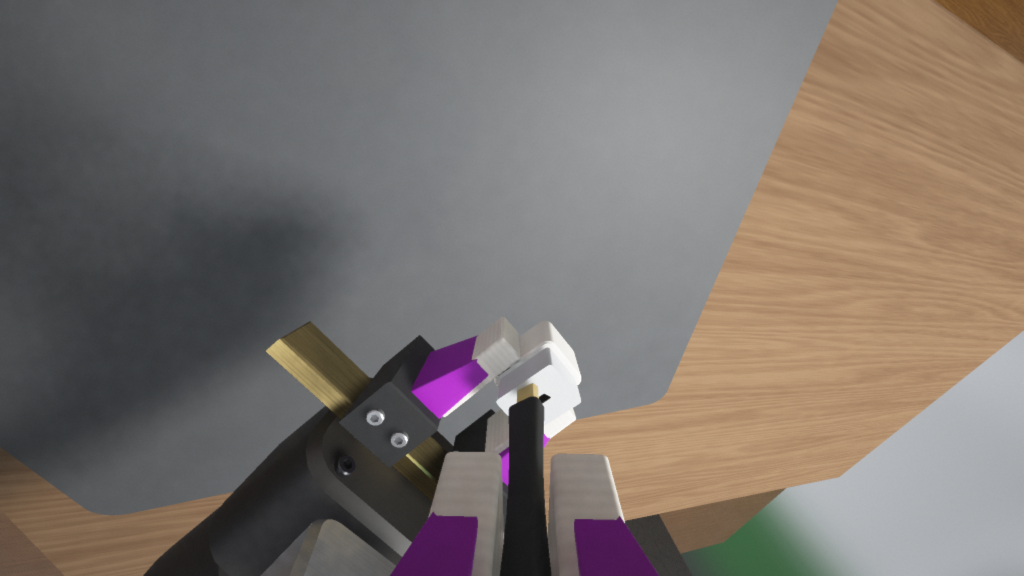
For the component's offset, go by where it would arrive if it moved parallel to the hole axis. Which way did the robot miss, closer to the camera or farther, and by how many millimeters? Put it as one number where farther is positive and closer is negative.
-3.6 mm
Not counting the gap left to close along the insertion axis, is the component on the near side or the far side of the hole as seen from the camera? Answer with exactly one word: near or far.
near
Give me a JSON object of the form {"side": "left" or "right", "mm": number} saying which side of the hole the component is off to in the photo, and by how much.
{"side": "left", "mm": 2.7}
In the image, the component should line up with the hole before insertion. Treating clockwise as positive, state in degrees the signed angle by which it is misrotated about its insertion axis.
+9°
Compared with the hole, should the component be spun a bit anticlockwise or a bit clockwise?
anticlockwise
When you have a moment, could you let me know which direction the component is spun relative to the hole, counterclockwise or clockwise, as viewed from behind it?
Clockwise
